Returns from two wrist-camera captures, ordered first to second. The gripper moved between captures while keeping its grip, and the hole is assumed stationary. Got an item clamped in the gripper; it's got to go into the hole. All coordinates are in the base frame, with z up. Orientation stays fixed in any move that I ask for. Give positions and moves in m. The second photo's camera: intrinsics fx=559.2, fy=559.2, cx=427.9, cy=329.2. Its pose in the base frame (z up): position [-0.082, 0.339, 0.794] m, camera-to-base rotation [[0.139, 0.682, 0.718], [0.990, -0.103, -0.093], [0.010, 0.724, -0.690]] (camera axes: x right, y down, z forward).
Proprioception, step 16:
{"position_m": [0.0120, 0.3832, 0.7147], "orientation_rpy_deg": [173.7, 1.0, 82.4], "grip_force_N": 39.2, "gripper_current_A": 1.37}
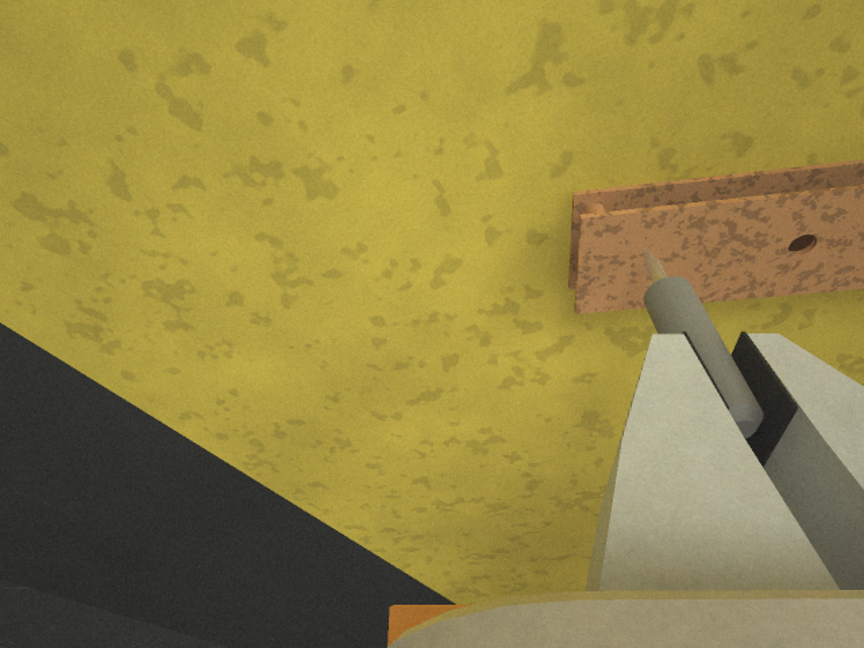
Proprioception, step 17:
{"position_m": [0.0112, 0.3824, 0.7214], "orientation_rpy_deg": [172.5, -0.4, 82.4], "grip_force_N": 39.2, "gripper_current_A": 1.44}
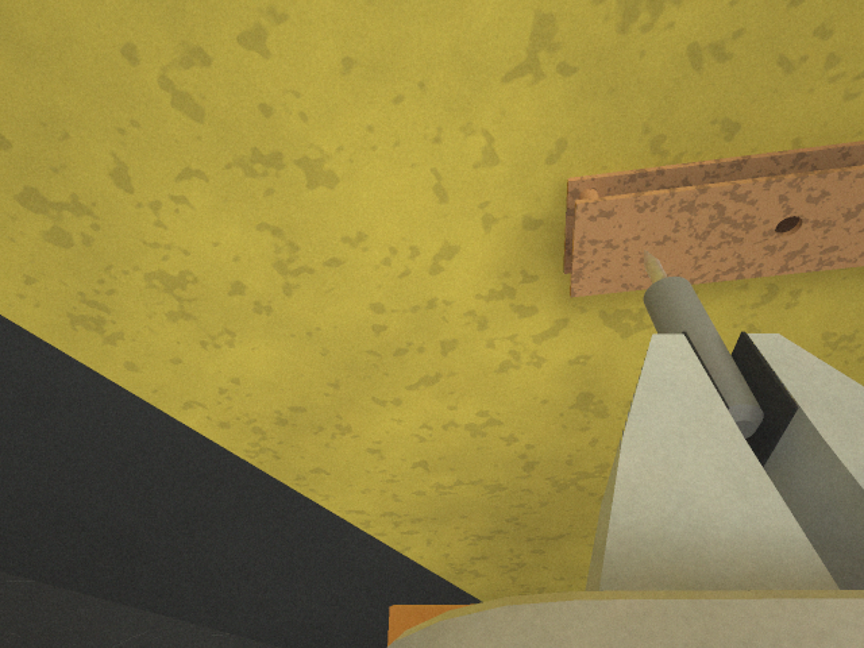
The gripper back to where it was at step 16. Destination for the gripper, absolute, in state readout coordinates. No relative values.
[0.0120, 0.3832, 0.7147]
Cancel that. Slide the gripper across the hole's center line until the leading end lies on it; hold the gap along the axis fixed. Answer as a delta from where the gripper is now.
[0.0054, 0.0400, 0.0000]
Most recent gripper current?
1.44 A
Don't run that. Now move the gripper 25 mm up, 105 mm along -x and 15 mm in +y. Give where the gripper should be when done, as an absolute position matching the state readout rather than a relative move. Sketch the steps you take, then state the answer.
Now at [0.0112, 0.3824, 0.7214]
Move by [-0.1050, 0.0150, 0.0250]
x: 0.0112 - 0.1050 = -0.0938
y: 0.3824 + 0.0150 = 0.3974
z: 0.7214 + 0.0250 = 0.7464
Answer: [-0.0938, 0.3974, 0.7464]
